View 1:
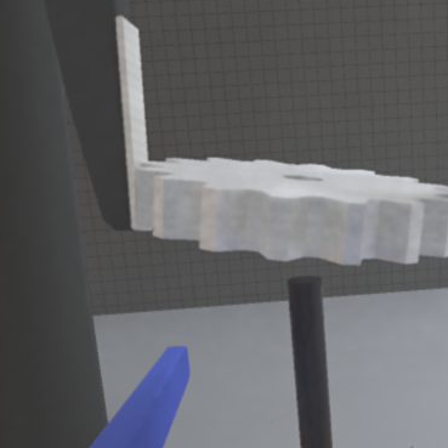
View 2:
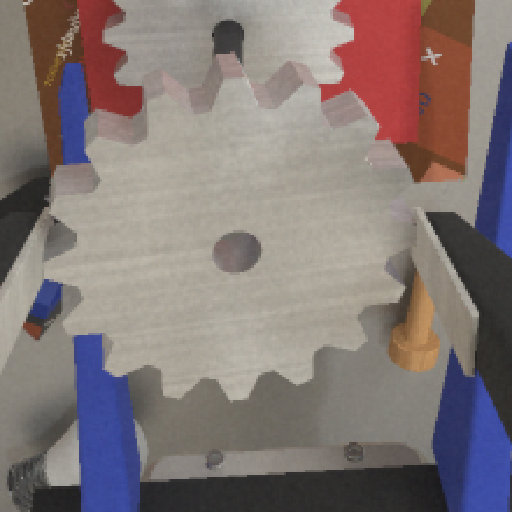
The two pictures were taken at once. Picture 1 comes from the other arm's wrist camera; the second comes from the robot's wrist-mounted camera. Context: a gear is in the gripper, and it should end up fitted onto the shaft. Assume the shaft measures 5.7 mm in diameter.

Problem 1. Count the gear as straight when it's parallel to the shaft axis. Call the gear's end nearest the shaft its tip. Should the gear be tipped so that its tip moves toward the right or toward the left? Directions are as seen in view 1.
Its tip should move toward the right.

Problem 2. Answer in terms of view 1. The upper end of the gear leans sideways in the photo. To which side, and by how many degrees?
Right, 8°

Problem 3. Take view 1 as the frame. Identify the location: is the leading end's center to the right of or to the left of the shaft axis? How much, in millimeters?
0 mm

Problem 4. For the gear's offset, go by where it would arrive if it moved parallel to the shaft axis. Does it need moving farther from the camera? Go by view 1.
Yes.

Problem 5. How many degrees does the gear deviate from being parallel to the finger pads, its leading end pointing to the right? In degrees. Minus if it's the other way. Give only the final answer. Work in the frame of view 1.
-9

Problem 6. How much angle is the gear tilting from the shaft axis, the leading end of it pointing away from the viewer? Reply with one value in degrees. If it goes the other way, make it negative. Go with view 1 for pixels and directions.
1

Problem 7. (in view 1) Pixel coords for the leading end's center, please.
(298, 230)

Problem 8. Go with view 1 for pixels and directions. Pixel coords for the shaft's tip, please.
(304, 279)

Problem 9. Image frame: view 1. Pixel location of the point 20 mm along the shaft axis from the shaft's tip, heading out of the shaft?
(294, 155)

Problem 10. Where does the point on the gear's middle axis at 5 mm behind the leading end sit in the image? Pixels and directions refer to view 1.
(300, 198)

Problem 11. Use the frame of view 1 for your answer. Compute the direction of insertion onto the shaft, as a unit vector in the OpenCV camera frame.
[0.05, 0.95, 0.31]

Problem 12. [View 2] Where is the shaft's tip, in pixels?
(226, 166)

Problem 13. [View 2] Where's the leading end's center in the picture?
(228, 220)

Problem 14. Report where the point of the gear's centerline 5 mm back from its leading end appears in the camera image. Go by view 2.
(233, 239)

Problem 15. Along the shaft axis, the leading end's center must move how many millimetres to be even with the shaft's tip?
9 mm

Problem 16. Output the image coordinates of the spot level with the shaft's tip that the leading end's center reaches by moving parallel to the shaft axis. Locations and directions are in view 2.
(228, 188)

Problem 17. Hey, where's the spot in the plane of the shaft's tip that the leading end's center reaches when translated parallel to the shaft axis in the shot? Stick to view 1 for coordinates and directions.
(302, 284)

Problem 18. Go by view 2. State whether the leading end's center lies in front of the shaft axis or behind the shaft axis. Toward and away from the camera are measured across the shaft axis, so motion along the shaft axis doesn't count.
Behind

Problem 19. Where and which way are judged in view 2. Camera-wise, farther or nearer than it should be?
Farther
